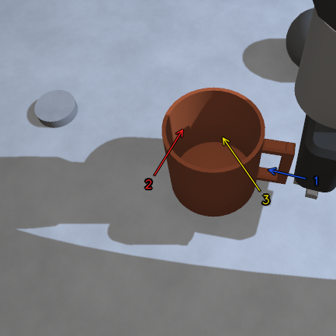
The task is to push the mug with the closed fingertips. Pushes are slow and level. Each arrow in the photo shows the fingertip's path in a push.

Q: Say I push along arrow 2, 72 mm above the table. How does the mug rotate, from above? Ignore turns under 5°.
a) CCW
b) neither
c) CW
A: c
